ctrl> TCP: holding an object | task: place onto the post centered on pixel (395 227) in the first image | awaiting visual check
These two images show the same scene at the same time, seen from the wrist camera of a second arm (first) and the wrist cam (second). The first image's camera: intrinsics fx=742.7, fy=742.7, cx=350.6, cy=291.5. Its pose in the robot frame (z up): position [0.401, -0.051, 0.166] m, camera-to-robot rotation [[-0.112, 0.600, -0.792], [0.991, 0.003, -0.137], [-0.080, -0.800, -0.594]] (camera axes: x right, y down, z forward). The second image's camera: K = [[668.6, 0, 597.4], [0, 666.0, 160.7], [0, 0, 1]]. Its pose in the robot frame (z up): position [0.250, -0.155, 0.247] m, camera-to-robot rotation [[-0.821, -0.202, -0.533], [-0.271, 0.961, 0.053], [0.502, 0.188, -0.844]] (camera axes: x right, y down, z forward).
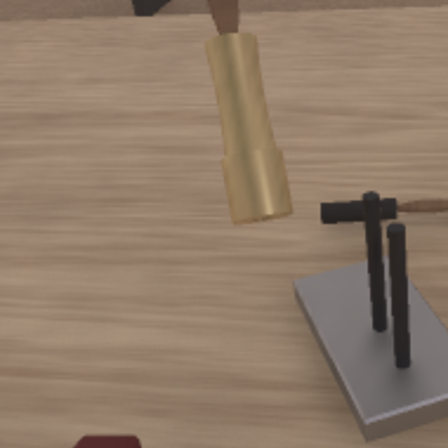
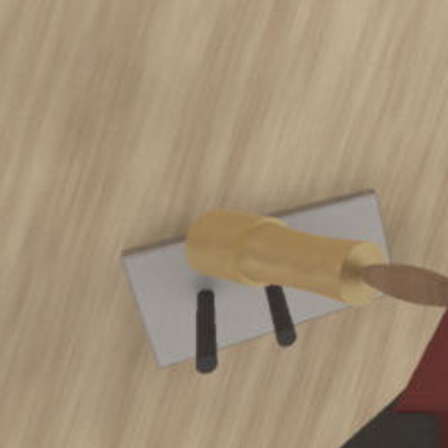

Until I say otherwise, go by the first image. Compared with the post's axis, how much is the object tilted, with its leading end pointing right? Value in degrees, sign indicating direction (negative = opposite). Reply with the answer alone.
3.8
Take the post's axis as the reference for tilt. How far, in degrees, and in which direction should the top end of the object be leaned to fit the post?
3.8° to the right
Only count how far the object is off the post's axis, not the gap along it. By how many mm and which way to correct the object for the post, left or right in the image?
35.1 mm right
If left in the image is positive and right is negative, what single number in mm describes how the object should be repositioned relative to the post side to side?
-35.1 mm
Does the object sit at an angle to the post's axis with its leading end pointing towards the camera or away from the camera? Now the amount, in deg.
towards, 34.6°
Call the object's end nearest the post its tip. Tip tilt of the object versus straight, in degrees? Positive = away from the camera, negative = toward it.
-34.6°
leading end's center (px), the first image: (263, 219)
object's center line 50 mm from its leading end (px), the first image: (228, 32)
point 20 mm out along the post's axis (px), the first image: (392, 160)
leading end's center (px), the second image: (216, 241)
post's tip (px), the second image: (206, 364)
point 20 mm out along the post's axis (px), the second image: (207, 402)
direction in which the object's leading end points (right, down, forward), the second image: [-0.91, -0.10, 0.41]
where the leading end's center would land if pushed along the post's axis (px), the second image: (216, 234)
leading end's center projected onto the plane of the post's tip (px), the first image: (266, 238)
